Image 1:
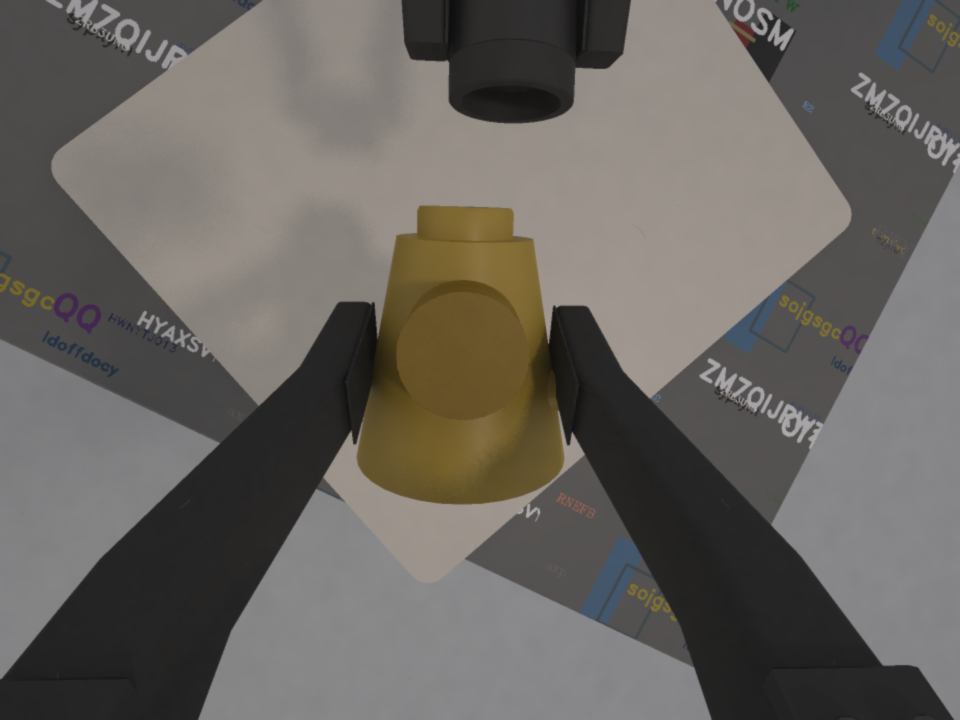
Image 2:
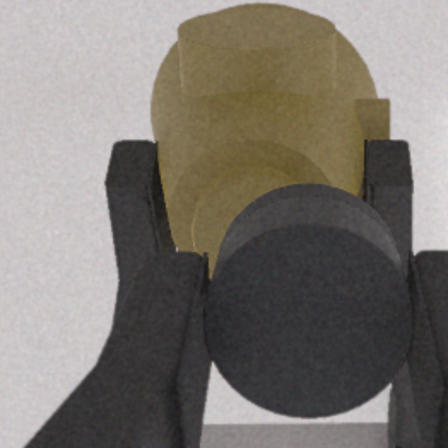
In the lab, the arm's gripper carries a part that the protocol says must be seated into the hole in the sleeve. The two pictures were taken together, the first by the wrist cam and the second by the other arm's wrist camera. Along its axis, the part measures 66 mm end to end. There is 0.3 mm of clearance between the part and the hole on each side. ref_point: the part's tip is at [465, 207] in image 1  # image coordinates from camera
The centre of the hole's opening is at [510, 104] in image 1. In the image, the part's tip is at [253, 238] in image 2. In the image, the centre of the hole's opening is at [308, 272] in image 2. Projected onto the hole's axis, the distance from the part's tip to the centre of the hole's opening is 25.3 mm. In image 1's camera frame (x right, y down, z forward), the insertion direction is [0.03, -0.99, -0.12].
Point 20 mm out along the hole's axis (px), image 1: [508, 187]
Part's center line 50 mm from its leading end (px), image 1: [462, 395]
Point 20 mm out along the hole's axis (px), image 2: [308, 238]
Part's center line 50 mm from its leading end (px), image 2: [263, 145]
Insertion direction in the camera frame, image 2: [0.03, 0.42, -0.91]
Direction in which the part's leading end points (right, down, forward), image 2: [0.03, 0.56, -0.83]
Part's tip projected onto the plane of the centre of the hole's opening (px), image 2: [246, 282]
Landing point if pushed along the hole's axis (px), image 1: [468, 100]
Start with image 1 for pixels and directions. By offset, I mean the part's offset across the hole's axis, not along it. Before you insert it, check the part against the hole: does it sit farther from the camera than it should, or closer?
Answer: Closer
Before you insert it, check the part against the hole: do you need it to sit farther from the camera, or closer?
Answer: Farther
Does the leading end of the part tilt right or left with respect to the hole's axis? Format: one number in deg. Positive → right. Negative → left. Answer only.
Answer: 0
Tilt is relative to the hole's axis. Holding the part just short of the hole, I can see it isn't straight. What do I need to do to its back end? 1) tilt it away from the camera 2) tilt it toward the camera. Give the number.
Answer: 2
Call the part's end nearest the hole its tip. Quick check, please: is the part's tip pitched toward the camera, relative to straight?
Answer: Yes
